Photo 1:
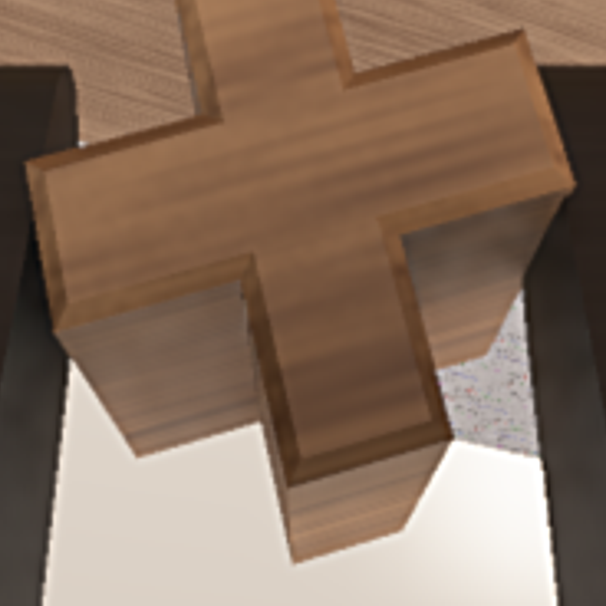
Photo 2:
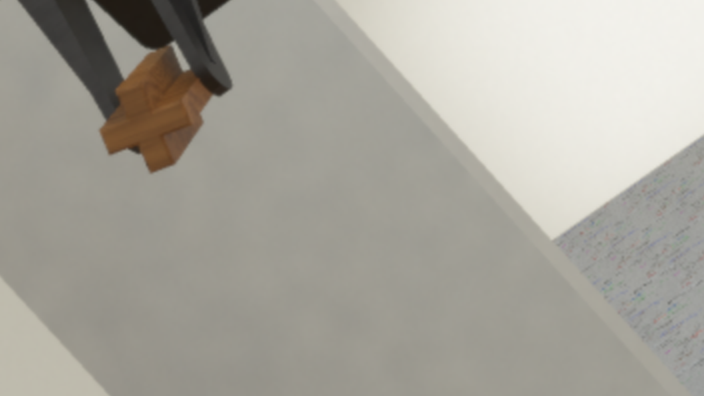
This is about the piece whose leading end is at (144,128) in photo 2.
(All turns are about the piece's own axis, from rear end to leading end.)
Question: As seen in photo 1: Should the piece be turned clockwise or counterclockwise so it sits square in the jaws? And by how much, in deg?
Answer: clockwise, 15°
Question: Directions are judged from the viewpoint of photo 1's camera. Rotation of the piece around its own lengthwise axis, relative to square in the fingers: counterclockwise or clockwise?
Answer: counterclockwise
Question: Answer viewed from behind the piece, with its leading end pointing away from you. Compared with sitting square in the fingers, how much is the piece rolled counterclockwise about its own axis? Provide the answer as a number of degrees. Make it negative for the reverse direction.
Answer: 15
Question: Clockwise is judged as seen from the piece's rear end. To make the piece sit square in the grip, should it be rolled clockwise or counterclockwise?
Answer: clockwise
